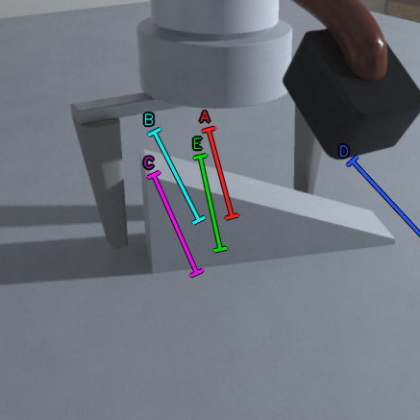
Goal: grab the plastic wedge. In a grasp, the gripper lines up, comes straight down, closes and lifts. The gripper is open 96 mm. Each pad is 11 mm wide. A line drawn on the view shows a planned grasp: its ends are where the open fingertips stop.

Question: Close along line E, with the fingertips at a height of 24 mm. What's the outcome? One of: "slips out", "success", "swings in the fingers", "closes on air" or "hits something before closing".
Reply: success
